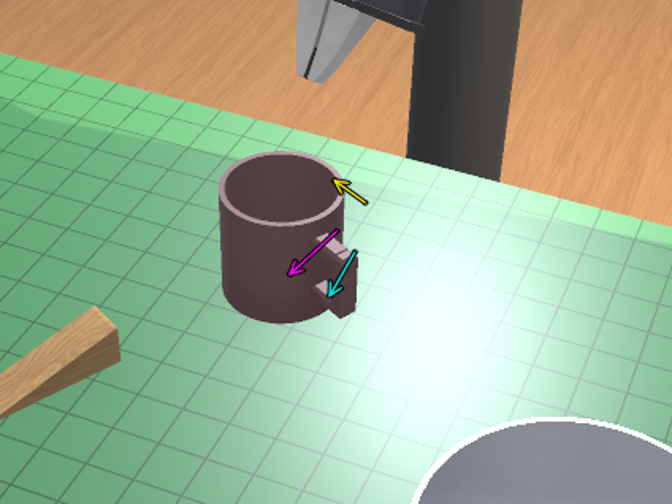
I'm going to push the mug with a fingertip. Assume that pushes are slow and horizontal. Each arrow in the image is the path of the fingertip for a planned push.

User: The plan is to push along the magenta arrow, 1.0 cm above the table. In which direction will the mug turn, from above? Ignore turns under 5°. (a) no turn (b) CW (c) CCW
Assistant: a
